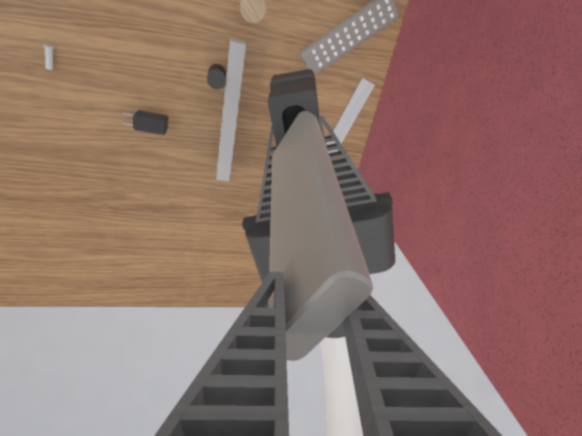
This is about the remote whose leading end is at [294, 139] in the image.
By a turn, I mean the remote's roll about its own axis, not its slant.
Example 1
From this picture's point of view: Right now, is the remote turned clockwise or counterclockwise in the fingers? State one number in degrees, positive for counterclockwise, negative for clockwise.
-28

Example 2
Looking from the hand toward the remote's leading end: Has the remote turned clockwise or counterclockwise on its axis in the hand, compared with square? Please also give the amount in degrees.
Clockwise, 28 degrees

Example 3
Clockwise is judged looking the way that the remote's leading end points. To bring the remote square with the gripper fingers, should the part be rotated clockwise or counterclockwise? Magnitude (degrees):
Counterclockwise, 28 degrees

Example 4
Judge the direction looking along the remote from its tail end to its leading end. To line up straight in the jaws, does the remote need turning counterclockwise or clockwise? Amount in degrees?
Counterclockwise, 28 degrees
